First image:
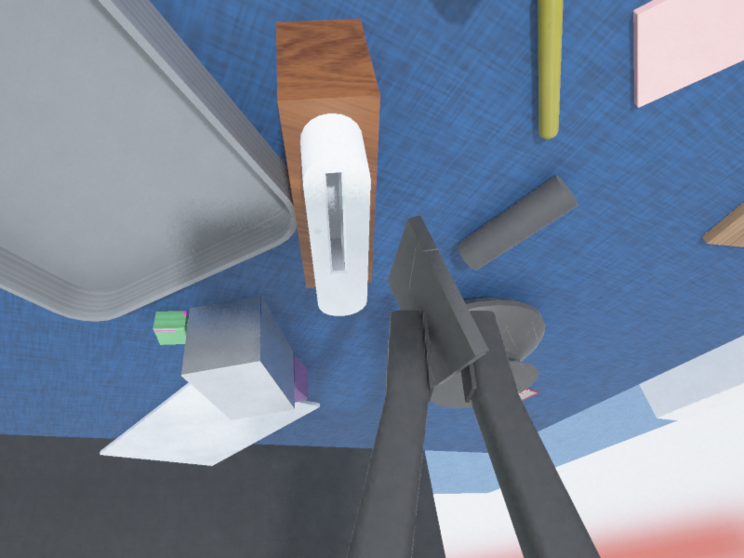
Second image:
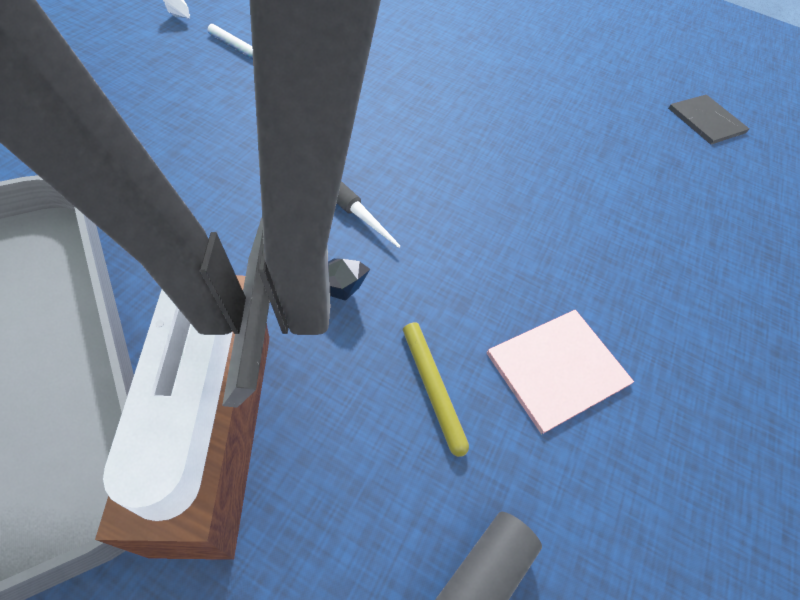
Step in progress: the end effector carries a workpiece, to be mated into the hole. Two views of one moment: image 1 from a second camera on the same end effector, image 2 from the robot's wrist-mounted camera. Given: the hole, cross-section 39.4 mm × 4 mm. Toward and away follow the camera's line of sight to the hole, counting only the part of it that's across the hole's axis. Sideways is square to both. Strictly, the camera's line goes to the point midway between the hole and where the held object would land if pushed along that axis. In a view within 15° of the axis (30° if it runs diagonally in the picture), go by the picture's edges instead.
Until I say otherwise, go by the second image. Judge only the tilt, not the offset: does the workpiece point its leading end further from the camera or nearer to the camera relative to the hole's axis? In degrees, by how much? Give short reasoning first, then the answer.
Leading end at [243, 329]
30 mm back along its center line: [258, 295]
If it were straight, that would be at [222, 255]
The difference has a component of 42.3 px nearer to the camera
At about 4.05 px/mm, that's 42.3 / 4.05 = 10.4 mm
Its back end leans asin(10.4 / 30) = 20° that way, so its leading end points further from the camera
So: 20 degrees further

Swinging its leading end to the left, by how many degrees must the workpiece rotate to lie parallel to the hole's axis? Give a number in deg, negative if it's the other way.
-7

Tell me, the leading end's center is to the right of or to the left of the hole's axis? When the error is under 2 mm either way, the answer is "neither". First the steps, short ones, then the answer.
Leading end at [243, 329], hole at [181, 325]
Gap along the axis ≈ 6.9 mm
Pushed straight in, it lands at [246, 342]
Its miss has a component of 55.0 px to the right
Scale that way ≈ 4.0 px/mm
Offset = 55.0 / 4.0 = 13.8 mm
So: right

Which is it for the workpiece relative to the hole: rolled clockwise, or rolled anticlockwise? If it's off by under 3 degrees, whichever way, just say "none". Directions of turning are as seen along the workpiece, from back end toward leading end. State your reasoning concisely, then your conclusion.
Across its leading end, its midline runs from [236, 328] to [250, 330]
Matched to the hole, that would run from [236, 328] to [250, 330]
So it's rolled about 0°
So: none

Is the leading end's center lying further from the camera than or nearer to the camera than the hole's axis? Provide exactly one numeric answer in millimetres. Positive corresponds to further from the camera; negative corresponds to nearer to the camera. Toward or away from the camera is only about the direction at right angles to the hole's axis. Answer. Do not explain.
-11.8

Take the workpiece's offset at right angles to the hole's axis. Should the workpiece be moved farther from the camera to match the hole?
Yes

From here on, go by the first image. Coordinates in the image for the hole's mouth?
[336, 229]

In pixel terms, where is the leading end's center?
[401, 251]

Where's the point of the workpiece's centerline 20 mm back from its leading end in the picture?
[431, 314]

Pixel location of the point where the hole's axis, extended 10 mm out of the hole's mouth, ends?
[339, 256]

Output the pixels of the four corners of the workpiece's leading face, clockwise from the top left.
[407, 218], [420, 214], [397, 276], [387, 279]

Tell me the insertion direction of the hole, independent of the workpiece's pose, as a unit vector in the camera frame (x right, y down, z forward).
[-0.13, -0.80, 0.59]

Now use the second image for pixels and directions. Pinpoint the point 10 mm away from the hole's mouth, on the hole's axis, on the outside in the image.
[171, 305]

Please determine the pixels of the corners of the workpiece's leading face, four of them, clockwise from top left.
[248, 258], [261, 261], [237, 407], [222, 406]

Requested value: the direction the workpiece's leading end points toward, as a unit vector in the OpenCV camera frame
[-0.38, 0.27, 0.88]

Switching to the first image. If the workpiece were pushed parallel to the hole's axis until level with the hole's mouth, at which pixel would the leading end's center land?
[397, 233]

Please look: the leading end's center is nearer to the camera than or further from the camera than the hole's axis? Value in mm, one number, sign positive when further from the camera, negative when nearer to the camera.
6.3

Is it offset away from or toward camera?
Away
